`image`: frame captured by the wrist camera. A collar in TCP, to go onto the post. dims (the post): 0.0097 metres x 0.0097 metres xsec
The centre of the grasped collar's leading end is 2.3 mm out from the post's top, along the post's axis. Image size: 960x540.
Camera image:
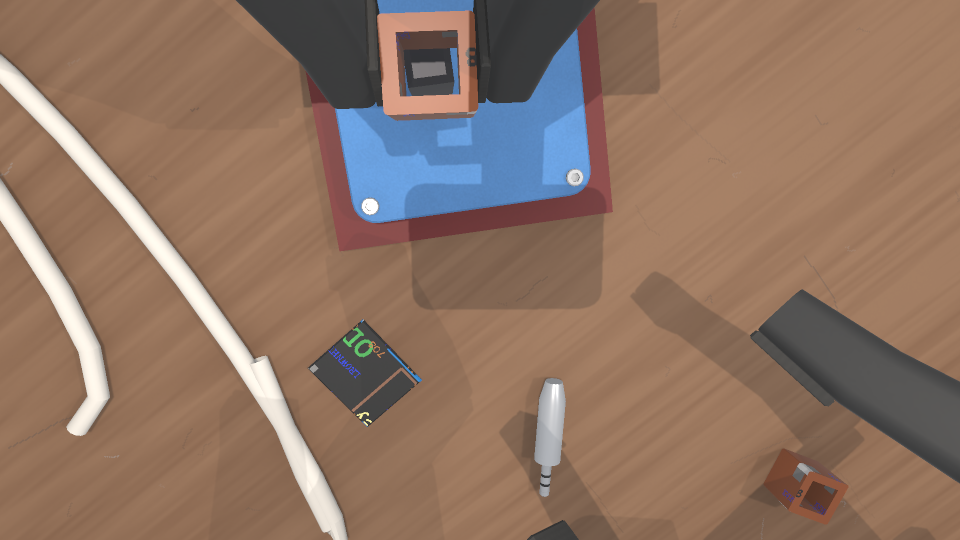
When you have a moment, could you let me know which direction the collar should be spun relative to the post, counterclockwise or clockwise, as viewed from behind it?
Counterclockwise
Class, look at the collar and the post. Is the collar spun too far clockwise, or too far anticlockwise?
clockwise
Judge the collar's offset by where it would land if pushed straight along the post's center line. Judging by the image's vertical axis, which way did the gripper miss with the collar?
Down
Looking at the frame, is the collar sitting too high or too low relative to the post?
Too low
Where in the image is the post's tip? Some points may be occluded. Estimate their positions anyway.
[427, 59]
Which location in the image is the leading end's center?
[431, 76]
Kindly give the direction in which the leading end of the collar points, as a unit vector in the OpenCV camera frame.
[-0.05, -0.20, 0.98]
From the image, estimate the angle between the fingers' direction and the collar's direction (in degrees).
20 degrees
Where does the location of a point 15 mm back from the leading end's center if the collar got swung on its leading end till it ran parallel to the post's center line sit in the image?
[430, 64]
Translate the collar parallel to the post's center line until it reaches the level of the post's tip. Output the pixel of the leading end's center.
[432, 78]
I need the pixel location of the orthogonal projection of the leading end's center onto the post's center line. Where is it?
[427, 57]
